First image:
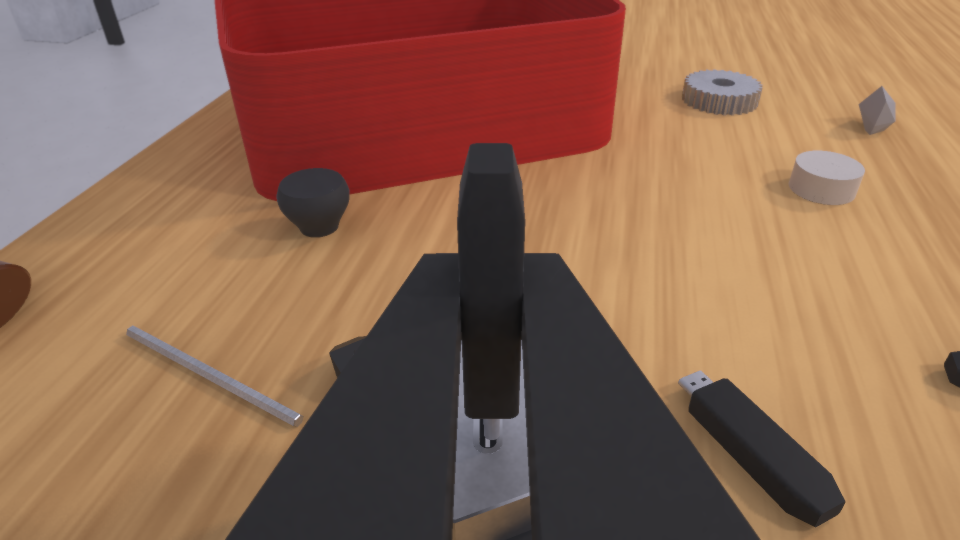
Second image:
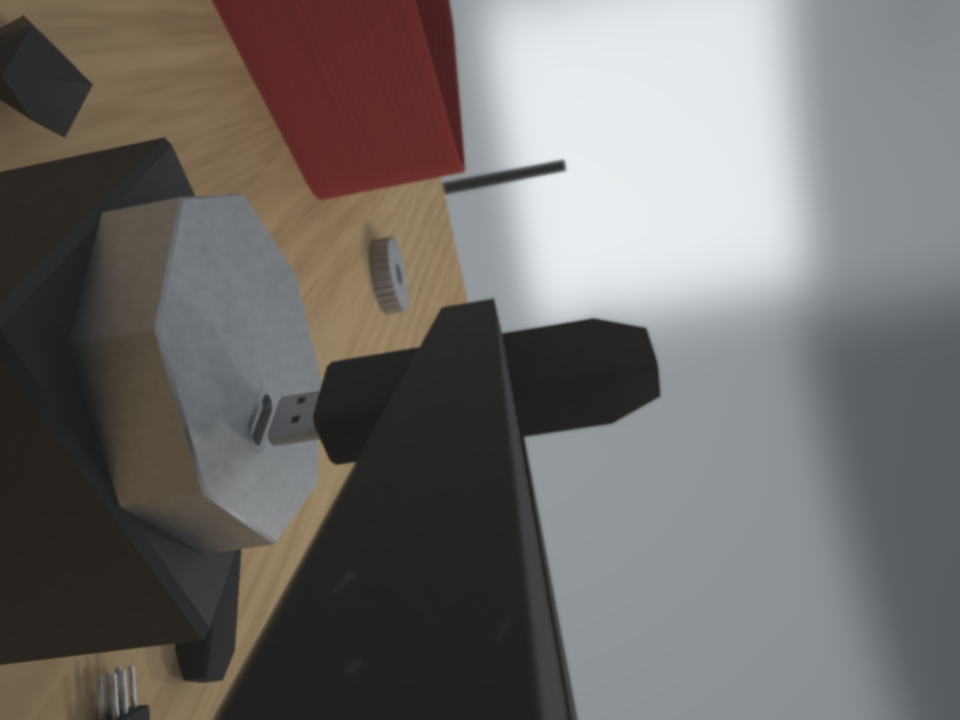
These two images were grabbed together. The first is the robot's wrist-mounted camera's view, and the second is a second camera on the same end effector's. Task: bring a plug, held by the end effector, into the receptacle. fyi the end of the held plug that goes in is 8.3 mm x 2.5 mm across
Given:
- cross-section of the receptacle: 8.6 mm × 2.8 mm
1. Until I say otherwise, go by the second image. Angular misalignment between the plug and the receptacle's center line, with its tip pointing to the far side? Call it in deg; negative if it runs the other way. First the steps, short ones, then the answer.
Tip at [276, 421]
30 mm back along its center line: [511, 383]
If it were straight, that would be at [511, 383]
The difference has a component of 0.0 px to the near side
At about 0.68 px/mm, that's 0.0 / 0.68 = 0.0 mm
Its back end leans asin(0.0 / 30) = 0° that way
Answer: 0
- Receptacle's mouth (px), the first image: [487, 427]
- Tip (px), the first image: [491, 420]
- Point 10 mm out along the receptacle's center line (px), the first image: [487, 384]
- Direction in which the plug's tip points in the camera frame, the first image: [0.01, 0.81, 0.59]
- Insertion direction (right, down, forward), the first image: [0.01, 0.81, 0.59]
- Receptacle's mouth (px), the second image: [261, 419]
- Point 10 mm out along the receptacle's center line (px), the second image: [338, 406]
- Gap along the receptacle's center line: 1.7 mm
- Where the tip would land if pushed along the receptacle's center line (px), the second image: [263, 423]
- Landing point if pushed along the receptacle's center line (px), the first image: [491, 427]
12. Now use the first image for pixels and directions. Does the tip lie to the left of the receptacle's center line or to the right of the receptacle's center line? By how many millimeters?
0.6 mm right
